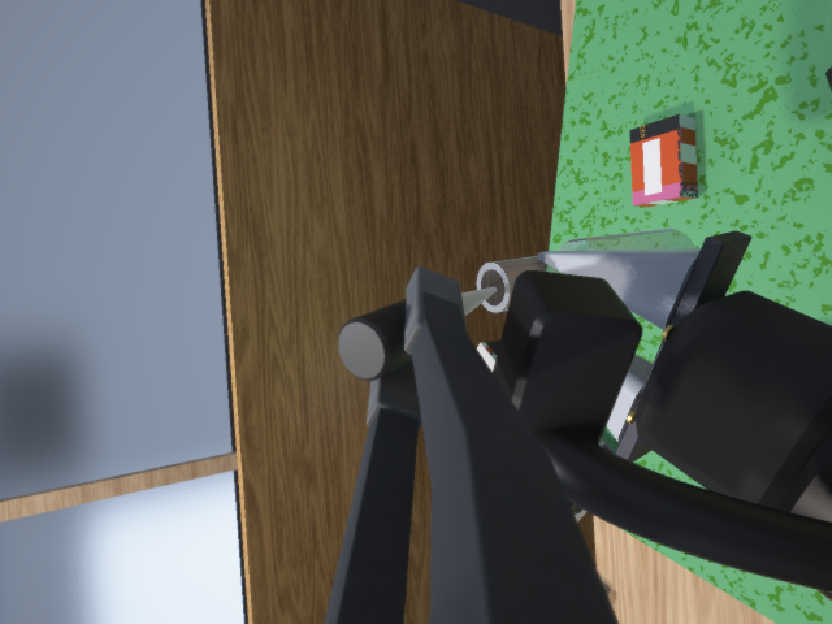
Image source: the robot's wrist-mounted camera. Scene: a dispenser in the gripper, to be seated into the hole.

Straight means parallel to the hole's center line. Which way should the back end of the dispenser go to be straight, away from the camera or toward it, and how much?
Away from the camera, 25 degrees.
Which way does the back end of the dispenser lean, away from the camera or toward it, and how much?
Toward the camera, 25 degrees.
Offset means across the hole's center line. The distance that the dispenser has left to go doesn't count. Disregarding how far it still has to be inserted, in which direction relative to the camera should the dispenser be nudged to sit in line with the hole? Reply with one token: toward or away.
away
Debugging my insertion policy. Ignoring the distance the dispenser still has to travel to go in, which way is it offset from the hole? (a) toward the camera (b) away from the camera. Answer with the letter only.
a
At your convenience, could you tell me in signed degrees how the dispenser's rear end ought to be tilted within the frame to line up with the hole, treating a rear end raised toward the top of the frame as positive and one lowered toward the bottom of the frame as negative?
+7°
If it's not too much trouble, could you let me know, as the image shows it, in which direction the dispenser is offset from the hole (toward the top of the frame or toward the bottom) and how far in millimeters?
Toward the bottom of the frame, 1 mm
